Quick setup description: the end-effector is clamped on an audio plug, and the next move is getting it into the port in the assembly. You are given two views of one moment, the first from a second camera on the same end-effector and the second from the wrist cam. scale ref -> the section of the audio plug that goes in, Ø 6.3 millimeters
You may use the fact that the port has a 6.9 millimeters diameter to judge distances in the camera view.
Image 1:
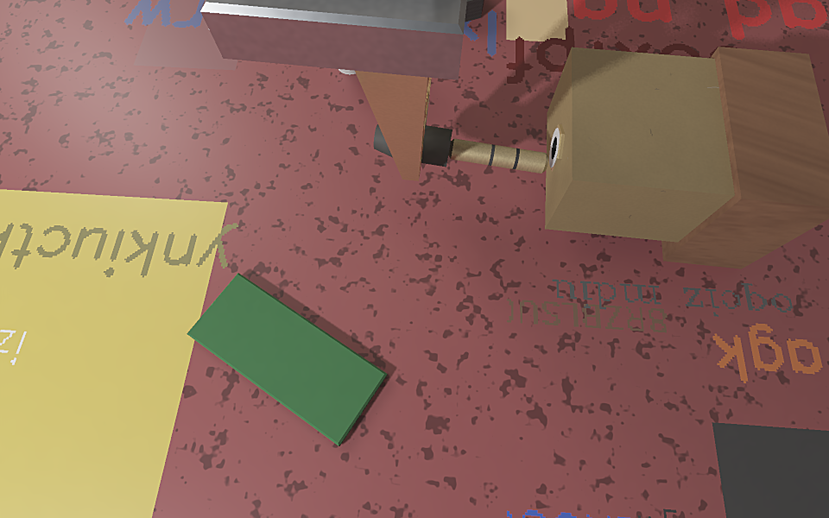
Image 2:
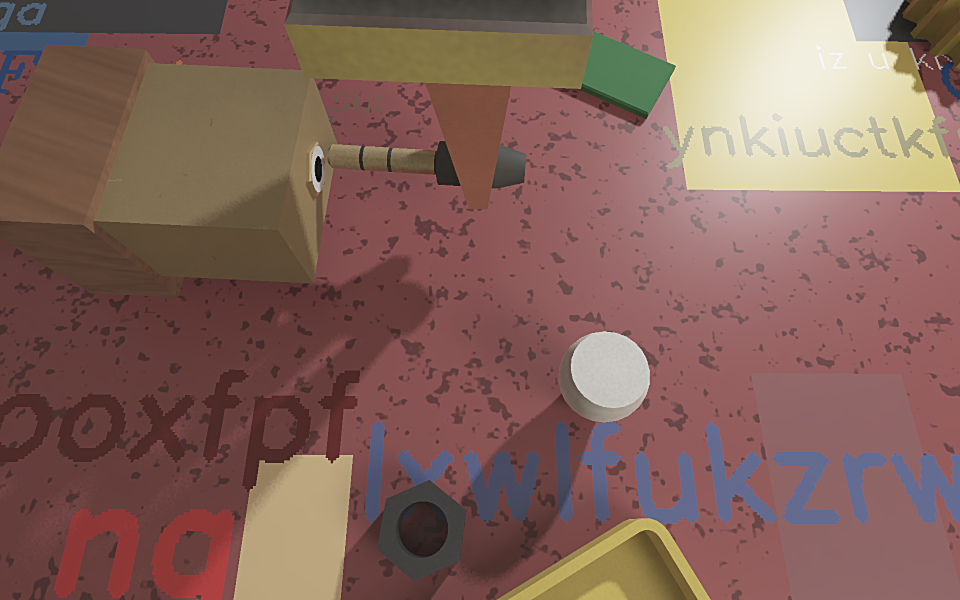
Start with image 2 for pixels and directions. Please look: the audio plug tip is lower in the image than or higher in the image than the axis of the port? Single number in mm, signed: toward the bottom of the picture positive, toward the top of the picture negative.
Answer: -3.6
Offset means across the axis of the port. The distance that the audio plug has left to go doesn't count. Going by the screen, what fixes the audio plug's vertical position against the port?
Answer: Bring it lower
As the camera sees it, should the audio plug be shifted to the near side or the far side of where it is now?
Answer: the near side
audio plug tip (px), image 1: (546, 163)
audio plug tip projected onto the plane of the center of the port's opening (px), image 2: (322, 155)
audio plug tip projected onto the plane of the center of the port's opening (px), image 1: (553, 164)
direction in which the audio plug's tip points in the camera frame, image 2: [-0.99, -0.08, 0.07]
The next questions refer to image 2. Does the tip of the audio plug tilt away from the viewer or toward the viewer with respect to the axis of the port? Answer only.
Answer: away
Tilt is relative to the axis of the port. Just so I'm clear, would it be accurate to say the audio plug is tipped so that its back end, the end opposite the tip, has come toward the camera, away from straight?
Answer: Yes
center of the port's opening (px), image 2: (318, 169)
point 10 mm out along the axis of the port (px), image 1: (521, 145)
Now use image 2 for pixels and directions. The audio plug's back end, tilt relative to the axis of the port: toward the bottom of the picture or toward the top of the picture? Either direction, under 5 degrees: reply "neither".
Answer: neither
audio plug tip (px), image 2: (329, 156)
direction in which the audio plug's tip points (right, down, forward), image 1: [0.99, 0.16, -0.03]
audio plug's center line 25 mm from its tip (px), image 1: (465, 150)
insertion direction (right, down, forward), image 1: [0.99, 0.10, -0.05]
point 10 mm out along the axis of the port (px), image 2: (355, 171)
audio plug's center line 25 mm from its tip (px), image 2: (420, 161)
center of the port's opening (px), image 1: (554, 148)
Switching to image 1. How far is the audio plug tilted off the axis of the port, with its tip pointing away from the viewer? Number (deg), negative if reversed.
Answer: 0.3
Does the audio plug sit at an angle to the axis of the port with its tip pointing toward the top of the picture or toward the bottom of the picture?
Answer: down
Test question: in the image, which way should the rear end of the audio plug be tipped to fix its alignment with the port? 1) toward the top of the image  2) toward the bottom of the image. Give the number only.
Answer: 2
